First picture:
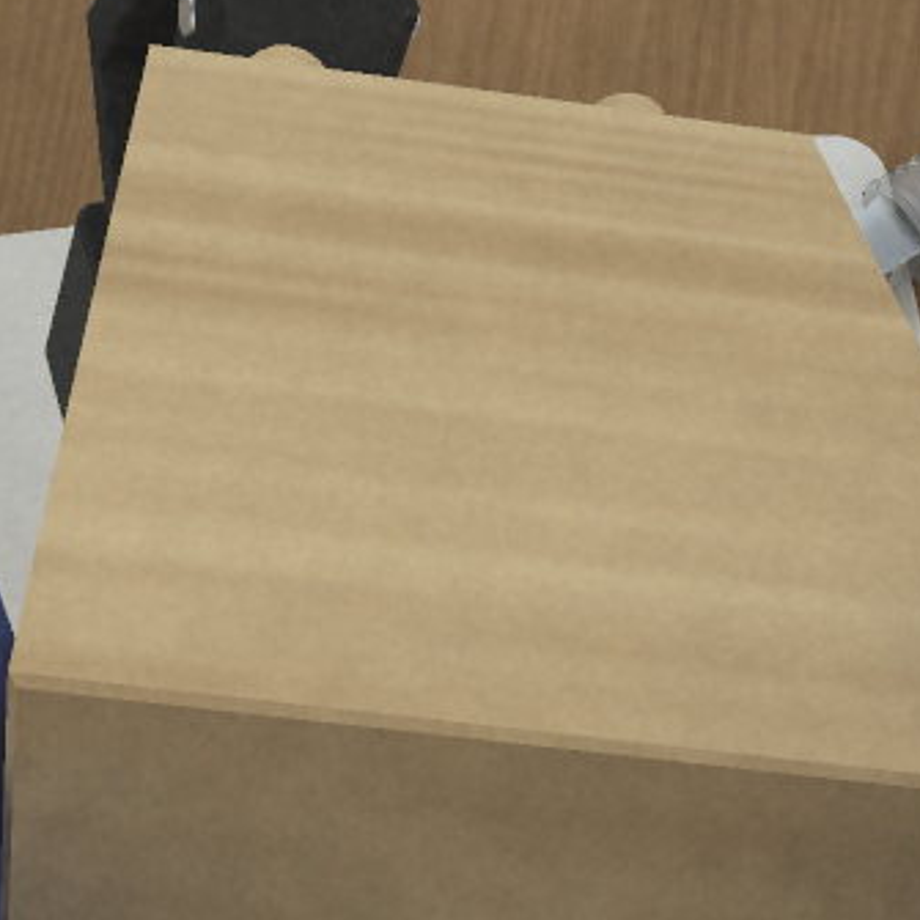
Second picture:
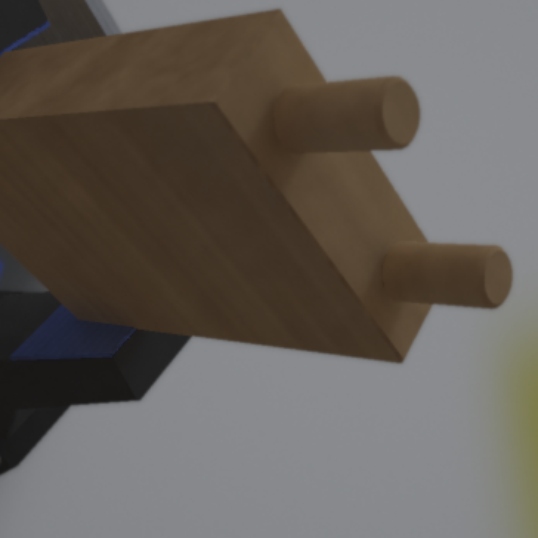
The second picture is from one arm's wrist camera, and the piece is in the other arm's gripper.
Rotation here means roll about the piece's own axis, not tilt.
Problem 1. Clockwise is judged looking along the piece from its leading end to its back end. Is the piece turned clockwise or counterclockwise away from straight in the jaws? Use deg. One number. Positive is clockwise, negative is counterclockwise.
-14
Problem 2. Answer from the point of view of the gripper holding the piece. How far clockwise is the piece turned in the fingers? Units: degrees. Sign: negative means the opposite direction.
14
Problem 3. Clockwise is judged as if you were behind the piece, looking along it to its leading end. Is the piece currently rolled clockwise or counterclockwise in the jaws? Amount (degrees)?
14° clockwise
